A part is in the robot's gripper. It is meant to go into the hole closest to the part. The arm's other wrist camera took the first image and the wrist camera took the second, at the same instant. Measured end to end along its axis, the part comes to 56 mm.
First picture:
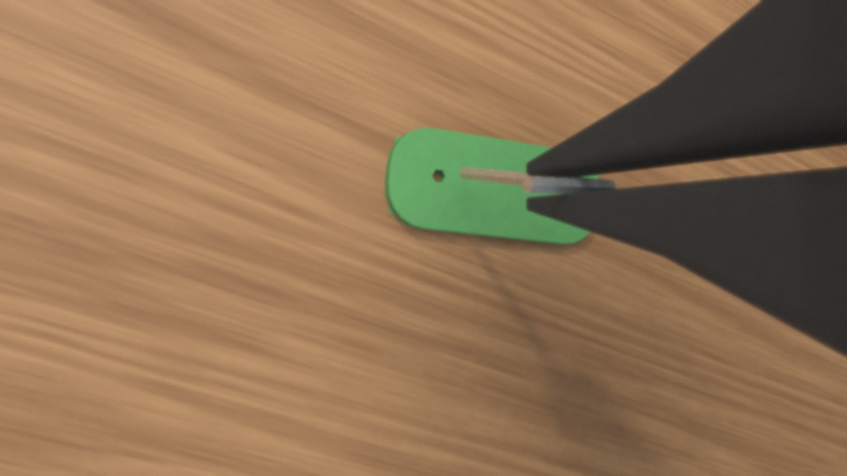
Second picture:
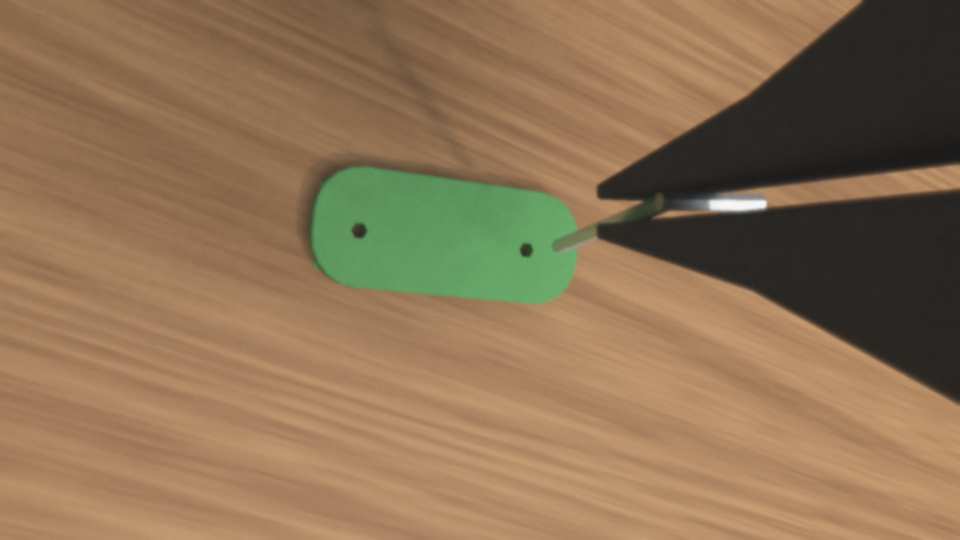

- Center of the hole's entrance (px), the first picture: (438, 175)
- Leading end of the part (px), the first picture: (464, 173)
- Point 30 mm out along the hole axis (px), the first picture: (487, 167)
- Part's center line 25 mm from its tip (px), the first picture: (519, 178)
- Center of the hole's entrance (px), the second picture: (526, 250)
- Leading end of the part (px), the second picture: (557, 246)
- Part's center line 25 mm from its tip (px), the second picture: (601, 228)
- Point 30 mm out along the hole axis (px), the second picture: (585, 247)
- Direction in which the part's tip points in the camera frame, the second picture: [-0.28, 0.12, 0.95]
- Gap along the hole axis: 16.8 mm
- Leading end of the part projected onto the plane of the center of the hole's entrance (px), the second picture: (526, 248)
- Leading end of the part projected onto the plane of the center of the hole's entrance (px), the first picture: (438, 177)
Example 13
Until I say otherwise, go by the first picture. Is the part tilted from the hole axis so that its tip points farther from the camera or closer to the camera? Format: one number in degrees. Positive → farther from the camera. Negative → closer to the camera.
-5
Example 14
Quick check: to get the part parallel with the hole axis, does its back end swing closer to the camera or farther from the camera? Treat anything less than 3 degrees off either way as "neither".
Closer
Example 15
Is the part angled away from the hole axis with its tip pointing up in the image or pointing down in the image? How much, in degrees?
8 degrees up
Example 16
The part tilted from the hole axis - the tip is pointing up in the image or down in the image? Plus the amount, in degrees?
8 degrees up
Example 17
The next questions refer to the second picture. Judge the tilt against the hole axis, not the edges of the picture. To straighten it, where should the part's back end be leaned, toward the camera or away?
It should be leaned away from the camera.
